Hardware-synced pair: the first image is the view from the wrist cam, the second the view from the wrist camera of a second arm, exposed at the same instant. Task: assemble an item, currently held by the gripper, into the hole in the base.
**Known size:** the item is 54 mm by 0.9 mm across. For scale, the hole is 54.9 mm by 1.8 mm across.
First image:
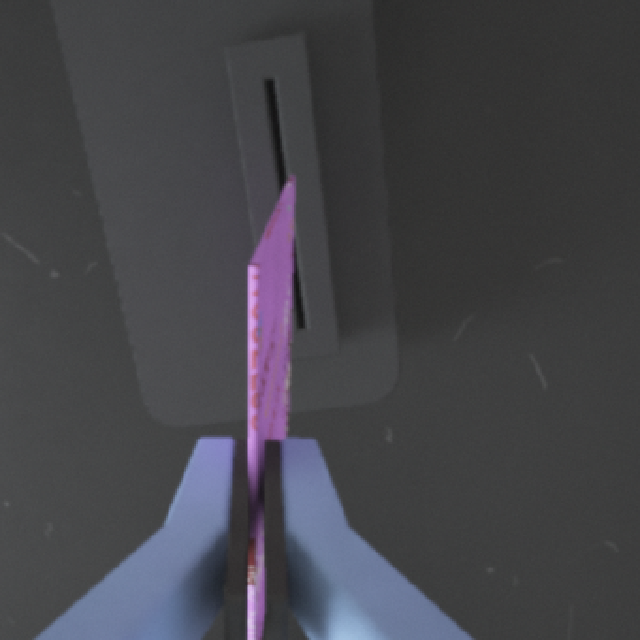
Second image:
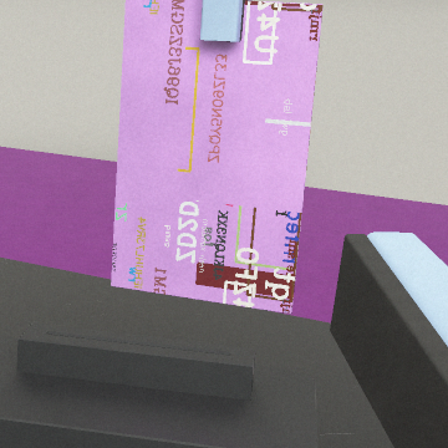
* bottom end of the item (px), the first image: (289,307)
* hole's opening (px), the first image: (287,212)
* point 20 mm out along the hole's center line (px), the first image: (287,226)
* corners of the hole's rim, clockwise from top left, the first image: (266,82), (274,81), (306,326), (299,327)
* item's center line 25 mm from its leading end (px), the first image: (282,342)
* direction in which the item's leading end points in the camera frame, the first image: [0.08, -0.43, 0.90]
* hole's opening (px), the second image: (136,342)
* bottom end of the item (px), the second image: (198,299)
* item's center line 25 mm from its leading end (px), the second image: (204,217)
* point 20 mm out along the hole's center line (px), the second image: (141,279)
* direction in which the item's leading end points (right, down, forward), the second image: [-0.02, 0.96, 0.28]
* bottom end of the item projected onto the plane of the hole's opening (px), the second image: (194,351)
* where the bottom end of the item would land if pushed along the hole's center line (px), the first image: (289,290)

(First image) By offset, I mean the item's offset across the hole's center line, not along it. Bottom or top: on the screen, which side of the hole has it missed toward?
bottom

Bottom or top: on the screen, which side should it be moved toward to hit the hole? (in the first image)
top

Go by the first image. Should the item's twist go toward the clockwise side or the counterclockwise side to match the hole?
counterclockwise

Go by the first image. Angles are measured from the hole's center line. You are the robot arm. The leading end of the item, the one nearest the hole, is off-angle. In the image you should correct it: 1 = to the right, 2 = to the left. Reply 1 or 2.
2

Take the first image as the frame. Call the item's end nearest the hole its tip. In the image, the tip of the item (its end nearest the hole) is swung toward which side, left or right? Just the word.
right
